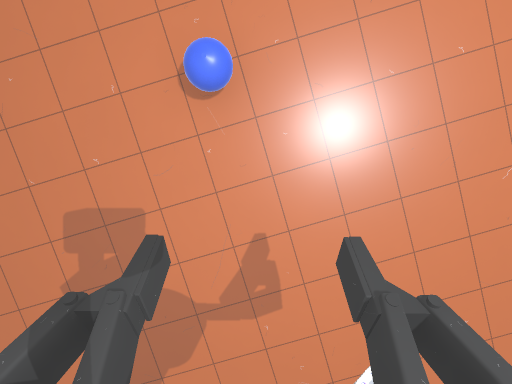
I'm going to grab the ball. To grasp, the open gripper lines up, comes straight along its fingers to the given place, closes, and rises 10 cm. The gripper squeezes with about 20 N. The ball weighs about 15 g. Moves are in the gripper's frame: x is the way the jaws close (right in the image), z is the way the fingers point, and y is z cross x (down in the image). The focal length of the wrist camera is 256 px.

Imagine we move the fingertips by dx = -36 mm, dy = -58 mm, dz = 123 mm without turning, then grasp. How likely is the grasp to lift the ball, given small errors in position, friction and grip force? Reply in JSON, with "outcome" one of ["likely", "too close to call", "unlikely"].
{"outcome": "likely"}

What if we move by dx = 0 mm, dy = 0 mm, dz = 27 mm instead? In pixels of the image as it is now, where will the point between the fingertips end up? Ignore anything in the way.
(254, 213)

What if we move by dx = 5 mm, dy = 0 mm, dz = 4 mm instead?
(263, 243)

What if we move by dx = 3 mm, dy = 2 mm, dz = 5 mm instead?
(259, 245)

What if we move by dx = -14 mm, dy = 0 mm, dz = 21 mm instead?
(228, 219)

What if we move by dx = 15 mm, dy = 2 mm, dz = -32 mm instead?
(290, 316)

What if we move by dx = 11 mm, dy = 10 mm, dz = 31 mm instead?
(272, 221)

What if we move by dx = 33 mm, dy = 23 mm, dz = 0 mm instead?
(313, 278)

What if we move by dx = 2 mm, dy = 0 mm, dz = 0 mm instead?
(257, 249)
